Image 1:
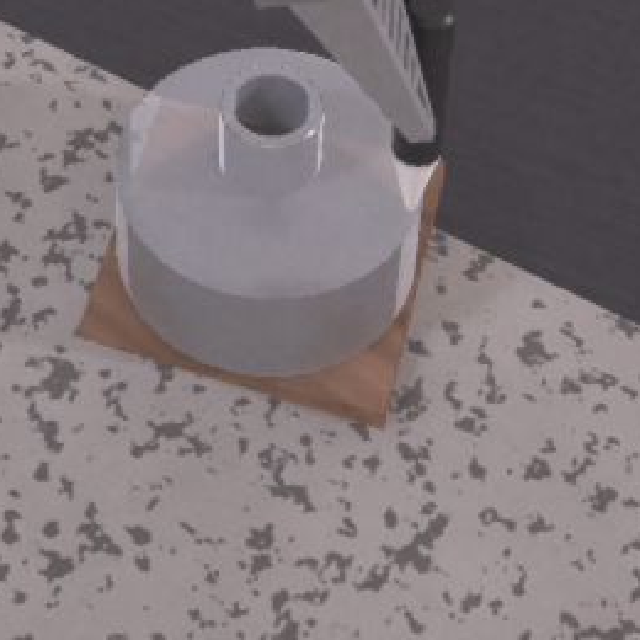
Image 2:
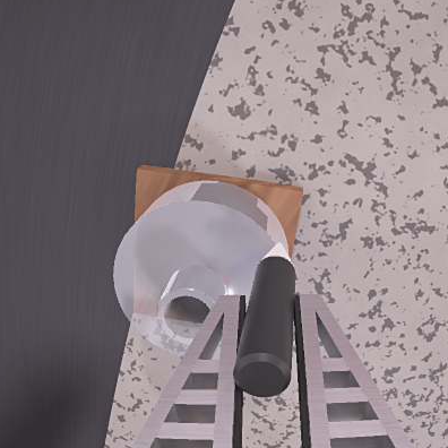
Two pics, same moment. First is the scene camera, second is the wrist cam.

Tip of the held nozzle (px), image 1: (410, 206)
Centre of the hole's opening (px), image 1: (271, 105)
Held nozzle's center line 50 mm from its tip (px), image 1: (427, 38)
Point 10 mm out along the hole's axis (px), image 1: (272, 75)
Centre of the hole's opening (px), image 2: (188, 317)
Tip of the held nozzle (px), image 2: (279, 245)
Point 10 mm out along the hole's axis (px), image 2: (182, 334)
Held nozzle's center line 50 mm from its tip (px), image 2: (265, 349)
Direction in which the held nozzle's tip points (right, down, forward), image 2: [0.05, -0.45, 0.89]
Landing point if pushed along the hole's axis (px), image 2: (279, 232)
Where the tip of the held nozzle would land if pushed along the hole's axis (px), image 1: (407, 237)

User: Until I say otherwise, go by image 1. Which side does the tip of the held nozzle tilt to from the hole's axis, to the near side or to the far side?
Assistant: Near side

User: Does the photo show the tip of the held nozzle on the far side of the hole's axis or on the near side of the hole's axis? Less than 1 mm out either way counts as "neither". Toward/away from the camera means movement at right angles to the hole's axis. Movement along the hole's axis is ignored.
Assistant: Near side
